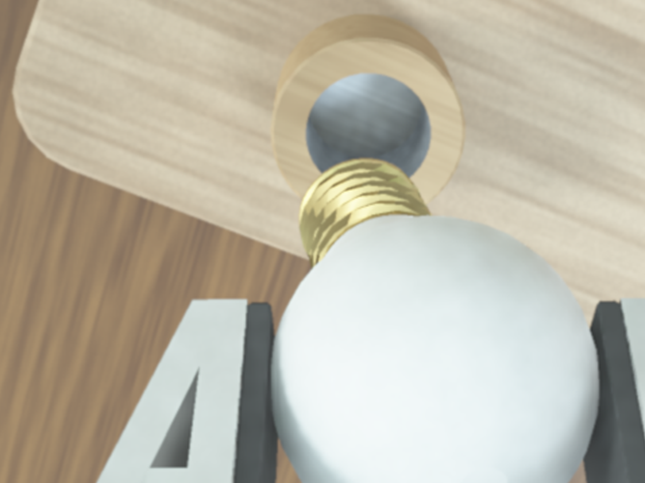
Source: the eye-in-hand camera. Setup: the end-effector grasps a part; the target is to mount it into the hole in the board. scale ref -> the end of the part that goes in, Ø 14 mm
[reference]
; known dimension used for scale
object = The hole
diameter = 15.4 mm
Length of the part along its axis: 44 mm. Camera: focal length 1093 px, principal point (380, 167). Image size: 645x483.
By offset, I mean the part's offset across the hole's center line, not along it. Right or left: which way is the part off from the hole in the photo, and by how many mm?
Left, 1.9 mm

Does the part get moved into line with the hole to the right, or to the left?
right

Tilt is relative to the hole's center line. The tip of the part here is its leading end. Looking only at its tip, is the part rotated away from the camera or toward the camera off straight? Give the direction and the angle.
Toward the camera, 7°

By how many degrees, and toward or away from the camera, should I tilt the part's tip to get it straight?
7 degrees, away from the camera.

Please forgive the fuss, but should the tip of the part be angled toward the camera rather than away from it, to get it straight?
No

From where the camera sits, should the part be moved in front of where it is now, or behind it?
in front

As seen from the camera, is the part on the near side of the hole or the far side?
far

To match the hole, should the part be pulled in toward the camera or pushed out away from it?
Pulled in

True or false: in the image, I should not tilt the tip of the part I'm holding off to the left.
True

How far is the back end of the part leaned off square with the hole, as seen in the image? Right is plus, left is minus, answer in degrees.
10°
